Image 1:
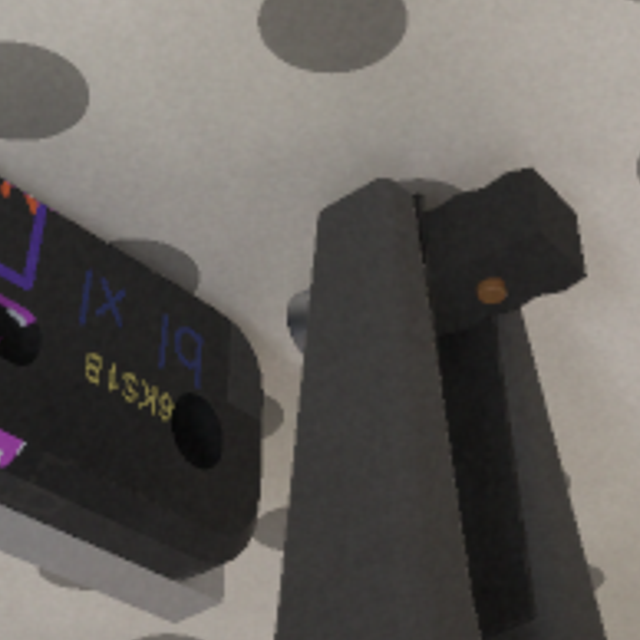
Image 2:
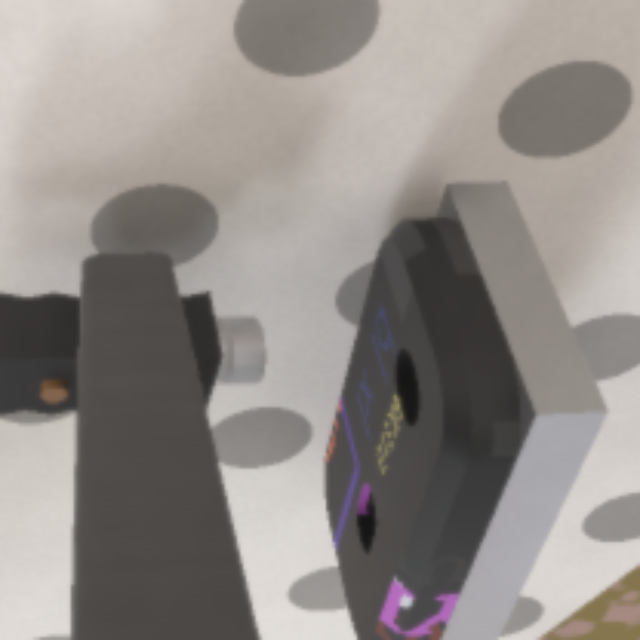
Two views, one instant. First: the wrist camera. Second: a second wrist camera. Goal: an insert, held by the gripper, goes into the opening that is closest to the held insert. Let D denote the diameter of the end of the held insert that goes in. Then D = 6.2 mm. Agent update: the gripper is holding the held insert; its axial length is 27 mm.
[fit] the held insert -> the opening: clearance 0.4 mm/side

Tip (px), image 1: (305, 327)
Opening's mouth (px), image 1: (197, 430)
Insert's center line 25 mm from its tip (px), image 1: (537, 230)
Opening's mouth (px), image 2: (407, 386)
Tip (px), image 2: (257, 350)
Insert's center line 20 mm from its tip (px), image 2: (50, 353)
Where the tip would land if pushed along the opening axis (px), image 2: (393, 344)
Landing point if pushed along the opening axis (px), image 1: (199, 381)
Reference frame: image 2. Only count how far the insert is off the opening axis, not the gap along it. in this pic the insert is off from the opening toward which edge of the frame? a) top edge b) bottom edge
a
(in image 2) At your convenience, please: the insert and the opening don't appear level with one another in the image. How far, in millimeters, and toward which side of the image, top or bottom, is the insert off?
Toward the top, 4.0 mm
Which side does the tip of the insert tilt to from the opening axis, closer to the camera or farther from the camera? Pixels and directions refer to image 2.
Farther
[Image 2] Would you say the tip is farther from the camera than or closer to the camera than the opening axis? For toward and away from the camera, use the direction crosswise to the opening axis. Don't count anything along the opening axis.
Farther
